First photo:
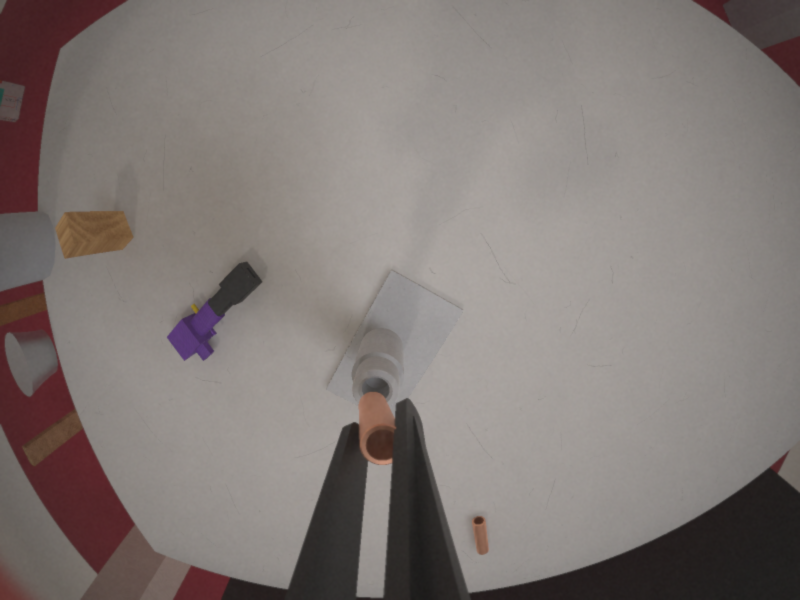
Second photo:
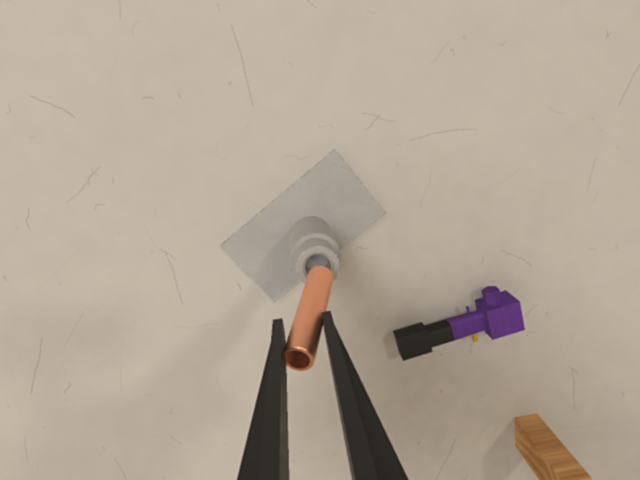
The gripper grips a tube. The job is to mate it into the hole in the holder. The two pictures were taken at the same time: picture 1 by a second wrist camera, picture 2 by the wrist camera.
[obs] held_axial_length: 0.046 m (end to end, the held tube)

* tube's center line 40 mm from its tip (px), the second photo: (301, 347)
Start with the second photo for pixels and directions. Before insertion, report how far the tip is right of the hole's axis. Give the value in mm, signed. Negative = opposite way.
0.2
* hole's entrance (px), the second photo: (318, 267)
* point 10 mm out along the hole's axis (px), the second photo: (320, 275)
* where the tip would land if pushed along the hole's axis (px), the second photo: (318, 267)
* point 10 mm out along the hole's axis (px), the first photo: (373, 403)
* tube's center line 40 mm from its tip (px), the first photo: (381, 438)
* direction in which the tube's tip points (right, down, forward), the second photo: [0.16, -0.51, 0.85]
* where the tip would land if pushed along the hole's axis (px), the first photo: (375, 391)
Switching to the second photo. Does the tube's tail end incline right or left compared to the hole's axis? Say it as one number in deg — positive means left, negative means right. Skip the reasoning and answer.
17
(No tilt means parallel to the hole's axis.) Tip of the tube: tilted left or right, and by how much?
Right by 17°
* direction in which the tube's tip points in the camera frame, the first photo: [-0.13, 0.12, 0.98]
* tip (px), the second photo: (320, 276)
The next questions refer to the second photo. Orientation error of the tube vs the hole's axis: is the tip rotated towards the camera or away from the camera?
towards
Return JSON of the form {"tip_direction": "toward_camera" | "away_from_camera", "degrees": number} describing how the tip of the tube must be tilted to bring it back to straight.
{"tip_direction": "away_from_camera", "degrees": 12}
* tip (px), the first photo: (372, 405)
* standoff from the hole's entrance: 11.3 mm
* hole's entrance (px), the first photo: (375, 391)
